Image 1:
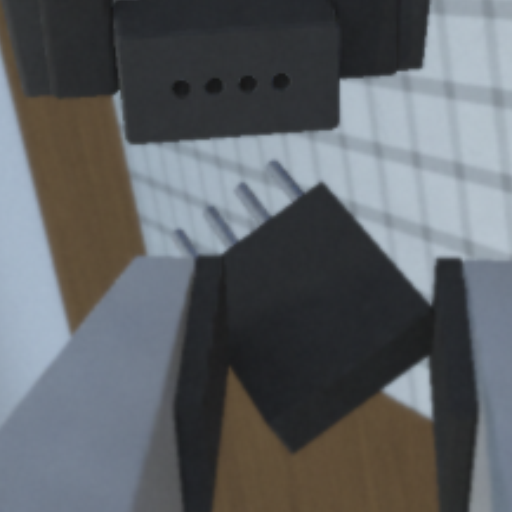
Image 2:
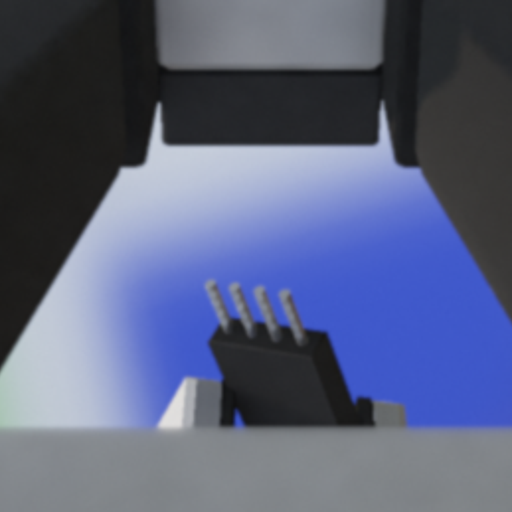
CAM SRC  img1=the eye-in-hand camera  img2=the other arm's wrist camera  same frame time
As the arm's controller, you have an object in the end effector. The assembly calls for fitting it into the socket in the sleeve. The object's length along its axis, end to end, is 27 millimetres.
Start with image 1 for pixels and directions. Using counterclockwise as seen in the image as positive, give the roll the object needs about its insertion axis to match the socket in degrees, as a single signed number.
-27

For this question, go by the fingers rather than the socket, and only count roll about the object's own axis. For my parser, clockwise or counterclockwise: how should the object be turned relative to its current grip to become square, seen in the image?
clockwise

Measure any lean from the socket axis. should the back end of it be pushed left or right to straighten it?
left

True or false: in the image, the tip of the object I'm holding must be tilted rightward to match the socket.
True

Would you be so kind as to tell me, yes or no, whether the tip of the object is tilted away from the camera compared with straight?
No

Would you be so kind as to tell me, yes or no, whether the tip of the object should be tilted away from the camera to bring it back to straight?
Yes

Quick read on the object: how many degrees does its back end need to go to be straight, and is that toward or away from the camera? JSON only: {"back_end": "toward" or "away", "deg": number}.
{"back_end": "toward", "deg": 3}

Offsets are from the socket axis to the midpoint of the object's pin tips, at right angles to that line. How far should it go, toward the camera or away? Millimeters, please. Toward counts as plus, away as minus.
-1.4 mm

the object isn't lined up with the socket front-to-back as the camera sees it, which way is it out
forward, toward the camera

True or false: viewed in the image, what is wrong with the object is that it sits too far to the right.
False

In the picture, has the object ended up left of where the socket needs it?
Yes
